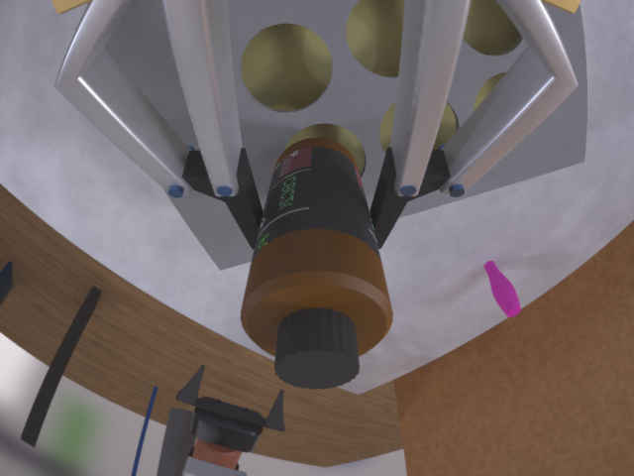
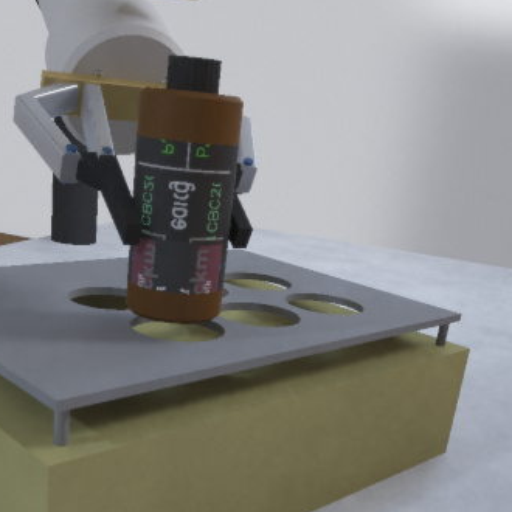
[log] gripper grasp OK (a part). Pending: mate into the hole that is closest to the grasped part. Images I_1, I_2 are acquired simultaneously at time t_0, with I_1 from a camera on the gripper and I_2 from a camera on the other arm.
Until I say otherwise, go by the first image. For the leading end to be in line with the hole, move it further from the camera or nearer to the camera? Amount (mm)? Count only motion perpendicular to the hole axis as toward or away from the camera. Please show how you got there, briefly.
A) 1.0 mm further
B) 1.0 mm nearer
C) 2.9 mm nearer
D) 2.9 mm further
The first image: leading end at x=316, y=175, hole at x=324, y=163
The second image: leading end at x=173, y=311, hole at x=177, y=326
Let g be the gap along the axis, d the offset away from the first image's camera, and s the offset to the right in the first image
s ≈ -4.1 mm
In the first image it looks 5.8 mm out along the axis: 0.41 g + 0.91 d + 0.03 s = 5.8
In the second image it looks 6.4 mm out along the axis: 0.96 g - 0.27 d + 0.11 s = 6.4
Solving: g = 8.0 mm, d = 2.9 mm
So: C

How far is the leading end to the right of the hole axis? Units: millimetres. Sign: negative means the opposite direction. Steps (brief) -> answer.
Leading end at x=316, y=175, hole at x=324, y=163
Gap along the axis ≈ 7.9 mm
Pushed straight in, it lands at x=316, y=168
Its miss has a component of 8.1 px to the left
Scale that way ≈ 2.0 px/mm
Offset = 8.1 / 2.0 = 4.0 mm
So: -4.0

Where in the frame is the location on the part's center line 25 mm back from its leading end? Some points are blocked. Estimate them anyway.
x=316, y=202

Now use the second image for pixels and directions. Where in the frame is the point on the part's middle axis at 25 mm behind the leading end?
x=178, y=253

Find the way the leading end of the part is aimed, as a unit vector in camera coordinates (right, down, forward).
[-0.10, 0.93, 0.34]

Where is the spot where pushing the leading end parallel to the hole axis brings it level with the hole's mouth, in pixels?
x=171, y=328
